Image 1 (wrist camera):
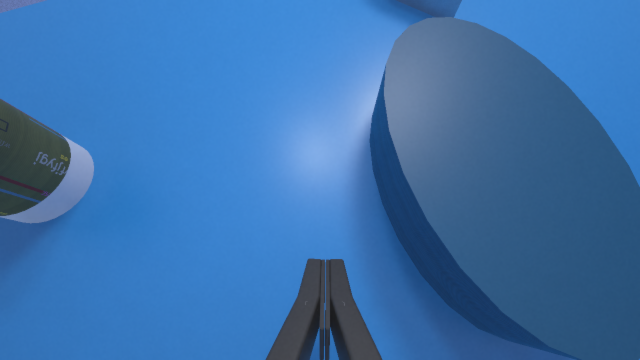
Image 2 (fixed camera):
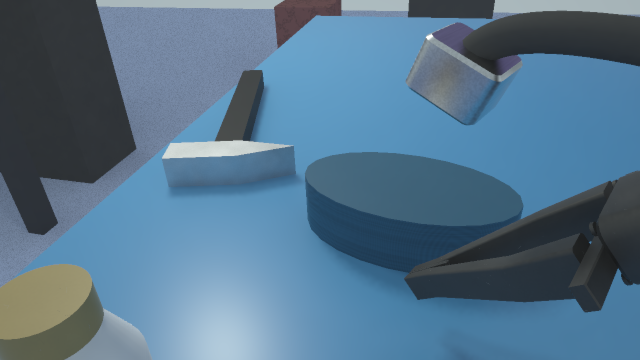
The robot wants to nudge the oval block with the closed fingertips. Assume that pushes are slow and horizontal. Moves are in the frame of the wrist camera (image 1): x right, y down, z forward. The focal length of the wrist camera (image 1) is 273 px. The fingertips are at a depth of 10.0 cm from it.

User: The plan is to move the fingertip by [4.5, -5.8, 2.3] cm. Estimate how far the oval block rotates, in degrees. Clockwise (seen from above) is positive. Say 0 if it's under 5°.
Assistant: 21

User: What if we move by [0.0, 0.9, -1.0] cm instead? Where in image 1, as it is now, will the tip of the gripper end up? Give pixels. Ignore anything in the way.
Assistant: [325, 312]

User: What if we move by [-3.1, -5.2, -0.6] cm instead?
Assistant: [237, 127]

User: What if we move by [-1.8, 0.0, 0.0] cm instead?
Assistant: [275, 273]
